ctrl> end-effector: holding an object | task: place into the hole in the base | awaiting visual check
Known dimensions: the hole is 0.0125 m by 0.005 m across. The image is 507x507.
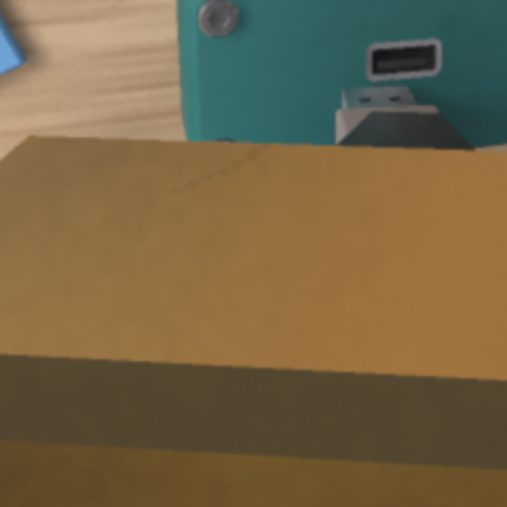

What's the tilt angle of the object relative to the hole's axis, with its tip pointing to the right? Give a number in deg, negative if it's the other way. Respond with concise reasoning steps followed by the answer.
Tip at (374, 98)
10 mm back along its center line: (383, 121)
If it were straight, that would be at (392, 118)
The difference has a component of 8.8 px to the left
At about 5.62 px/mm, that's 8.8 / 5.62 = 1.6 mm
Its rear end leans asin(1.6 / 10) = 9° that way, so its tip points to the right
=> +9
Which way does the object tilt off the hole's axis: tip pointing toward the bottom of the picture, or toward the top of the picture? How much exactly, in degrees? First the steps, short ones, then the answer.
Tip at (374, 98)
10 mm back along its center line: (383, 121)
If it were straight, that would be at (392, 118)
The difference has a component of 2.3 px toward the bottom of the picture
At about 5.51 px/mm, that's 2.3 / 5.51 = 0.4 mm
Its rear end leans asin(0.4 / 10) = 2° that way, so its tip points toward the top of the picture
=> Up, 2°
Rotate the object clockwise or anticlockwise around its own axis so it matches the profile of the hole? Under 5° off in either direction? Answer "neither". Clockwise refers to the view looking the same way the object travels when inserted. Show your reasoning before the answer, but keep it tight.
Across its tip, its midline runs from (342, 99) to (407, 97)
Matched to the hole, that would run from (342, 99) to (407, 97)
So it's rolled about 0°
=> neither
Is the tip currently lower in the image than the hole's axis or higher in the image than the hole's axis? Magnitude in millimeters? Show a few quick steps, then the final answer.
Tip at (374, 98), hole at (404, 59)
Gap along the axis ≈ 1.1 mm
Pushed straight in, it lands at (373, 96)
Its miss has a component of 33.4 px toward the bottom of the picture
Scale that way ≈ 5.18 px/mm
Offset = 33.4 / 5.18 = 6.4 mm
=> Lower, 6.4 mm
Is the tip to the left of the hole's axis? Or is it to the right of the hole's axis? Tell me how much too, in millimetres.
Left, 6.0 mm
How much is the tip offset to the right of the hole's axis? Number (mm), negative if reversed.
-6.0
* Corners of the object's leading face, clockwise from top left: (342, 88), (407, 85), (406, 108), (342, 111)
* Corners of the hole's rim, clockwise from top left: (371, 49), (436, 44), (435, 69), (371, 75)
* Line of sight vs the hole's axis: 27°
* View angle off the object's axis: 25°
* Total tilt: 9°
